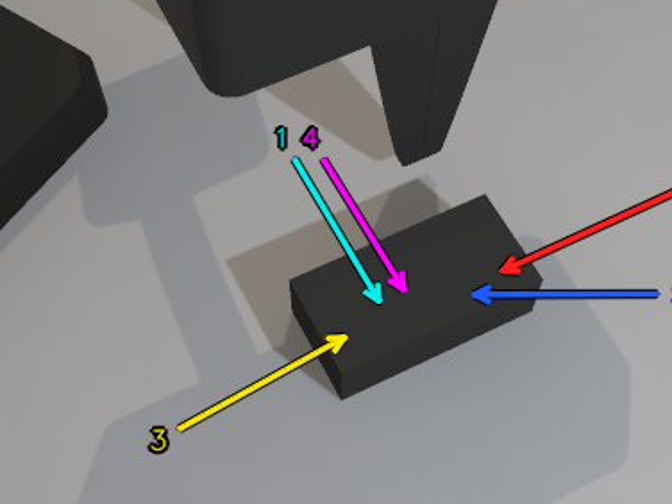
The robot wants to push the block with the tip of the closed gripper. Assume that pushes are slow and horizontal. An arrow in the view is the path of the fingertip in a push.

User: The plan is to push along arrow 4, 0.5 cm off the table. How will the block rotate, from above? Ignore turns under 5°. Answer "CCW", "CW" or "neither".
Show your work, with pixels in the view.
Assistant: The push goes from (324, 160) to (403, 289).
In the view, it goes mostly down.
The center of mass is at (414, 296). Projected to the push's height, it's at (413, 303).
The push's line passes through the center of mass.
Pushing down, through the center of mass, slides it with almost no turn.
Answer: neither
